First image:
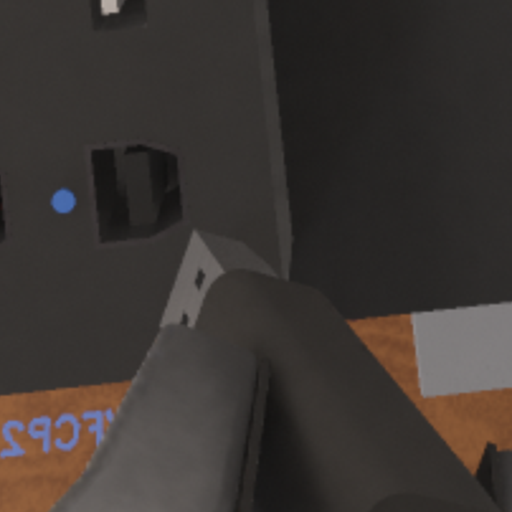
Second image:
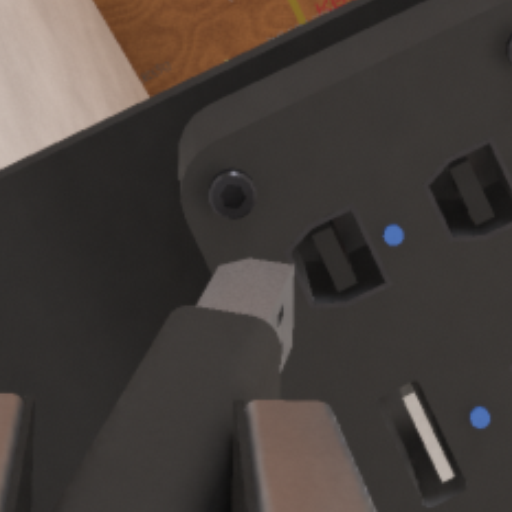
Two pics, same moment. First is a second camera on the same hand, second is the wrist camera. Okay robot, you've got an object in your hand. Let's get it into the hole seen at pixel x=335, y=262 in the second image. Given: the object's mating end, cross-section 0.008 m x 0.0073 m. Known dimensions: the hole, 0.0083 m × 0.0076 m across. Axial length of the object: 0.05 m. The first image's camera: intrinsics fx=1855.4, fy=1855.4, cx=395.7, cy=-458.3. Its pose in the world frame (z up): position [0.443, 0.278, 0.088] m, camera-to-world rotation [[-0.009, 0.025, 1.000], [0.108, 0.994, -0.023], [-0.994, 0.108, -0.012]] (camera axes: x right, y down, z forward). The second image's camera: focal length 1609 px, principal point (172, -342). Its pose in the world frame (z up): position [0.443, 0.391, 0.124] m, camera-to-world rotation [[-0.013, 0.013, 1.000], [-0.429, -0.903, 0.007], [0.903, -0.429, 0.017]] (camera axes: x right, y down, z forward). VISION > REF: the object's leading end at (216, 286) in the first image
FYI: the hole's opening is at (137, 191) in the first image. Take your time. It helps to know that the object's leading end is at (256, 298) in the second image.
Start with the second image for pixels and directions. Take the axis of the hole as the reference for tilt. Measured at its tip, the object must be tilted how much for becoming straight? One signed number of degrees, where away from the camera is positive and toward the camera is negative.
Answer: +3°
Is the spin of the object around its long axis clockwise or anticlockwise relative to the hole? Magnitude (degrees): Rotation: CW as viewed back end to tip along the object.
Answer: clockwise, 27°
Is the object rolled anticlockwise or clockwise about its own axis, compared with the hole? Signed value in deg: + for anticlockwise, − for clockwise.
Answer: -27
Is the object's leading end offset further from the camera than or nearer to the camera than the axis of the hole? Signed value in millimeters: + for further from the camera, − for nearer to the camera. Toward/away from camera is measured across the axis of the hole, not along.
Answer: -3.0
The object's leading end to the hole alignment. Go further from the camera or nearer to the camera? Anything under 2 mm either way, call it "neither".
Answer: further
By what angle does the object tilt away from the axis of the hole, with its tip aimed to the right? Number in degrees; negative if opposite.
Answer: 19
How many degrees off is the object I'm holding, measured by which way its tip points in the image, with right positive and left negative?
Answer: 19°
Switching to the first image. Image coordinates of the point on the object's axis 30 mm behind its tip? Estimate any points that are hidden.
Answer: (323, 443)
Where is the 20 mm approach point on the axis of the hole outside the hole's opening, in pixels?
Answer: (104, 276)
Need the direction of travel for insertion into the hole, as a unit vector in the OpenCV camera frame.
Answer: [-0.01, 0.02, 1.00]
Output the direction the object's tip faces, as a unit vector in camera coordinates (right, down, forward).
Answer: [-0.33, 0.03, 0.94]
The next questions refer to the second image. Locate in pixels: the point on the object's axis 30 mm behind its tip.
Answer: (163, 482)
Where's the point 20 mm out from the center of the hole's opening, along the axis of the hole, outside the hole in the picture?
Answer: (360, 341)
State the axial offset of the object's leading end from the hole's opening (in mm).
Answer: 12.2 mm
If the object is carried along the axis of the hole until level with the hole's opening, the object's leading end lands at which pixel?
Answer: (248, 253)
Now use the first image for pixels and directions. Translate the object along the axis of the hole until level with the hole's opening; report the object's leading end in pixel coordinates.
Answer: (228, 234)
